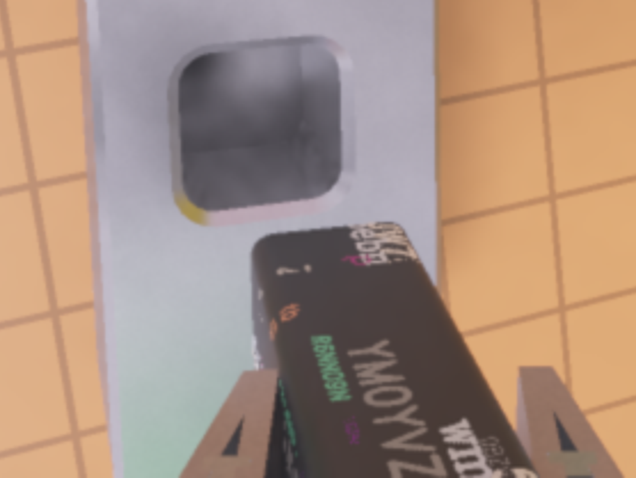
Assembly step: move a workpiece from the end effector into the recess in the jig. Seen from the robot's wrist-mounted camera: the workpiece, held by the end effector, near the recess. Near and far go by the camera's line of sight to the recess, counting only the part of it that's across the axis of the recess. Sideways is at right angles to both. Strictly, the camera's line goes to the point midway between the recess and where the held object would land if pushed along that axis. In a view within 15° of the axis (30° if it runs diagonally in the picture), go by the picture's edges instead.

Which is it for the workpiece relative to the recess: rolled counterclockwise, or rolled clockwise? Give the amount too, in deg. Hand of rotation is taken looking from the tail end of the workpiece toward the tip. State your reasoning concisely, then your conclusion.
Across its tip, its midline runs from (256, 306) to (401, 289)
Matched to the recess, that would run from (256, 306) to (401, 289)
So it's rolled about 0°
So: 0°
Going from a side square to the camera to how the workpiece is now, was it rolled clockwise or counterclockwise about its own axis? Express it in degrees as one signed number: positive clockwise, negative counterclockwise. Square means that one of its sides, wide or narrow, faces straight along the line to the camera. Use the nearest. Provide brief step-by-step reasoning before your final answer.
Across its tip, its midline runs from (256, 306) to (401, 289)
Square to the camera, that would run from (260, 326) to (397, 270)
So it's rolled about 17° clockwise
So: 17
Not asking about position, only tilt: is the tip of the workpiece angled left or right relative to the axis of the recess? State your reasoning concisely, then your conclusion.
Tip at (329, 298)
30 mm back along its center line: (372, 414)
If it were straight, that would be at (389, 403)
The difference has a component of 20.3 px left
At about 8.28 px/mm, that's 20.3 / 8.28 = 2.5 mm
Its tail end leans asin(2.5 / 30) = 5° that way, so its tip points right
So: right
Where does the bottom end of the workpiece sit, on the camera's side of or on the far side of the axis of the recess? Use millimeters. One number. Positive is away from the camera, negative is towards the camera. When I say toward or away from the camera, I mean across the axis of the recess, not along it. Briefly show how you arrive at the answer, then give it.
Tip at (329, 298), recess at (264, 131)
Gap along the axis ≈ 33.2 mm
Pushed straight in, it lands at (282, 214)
Its miss has a component of 80.3 px away from the camera
Scale that way ≈ 5.43 px/mm
Offset = 80.3 / 5.43 = 14.8 mm
So: 14.8
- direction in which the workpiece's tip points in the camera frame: [-0.22, -0.19, 0.96]
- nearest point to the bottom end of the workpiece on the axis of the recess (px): (309, 201)
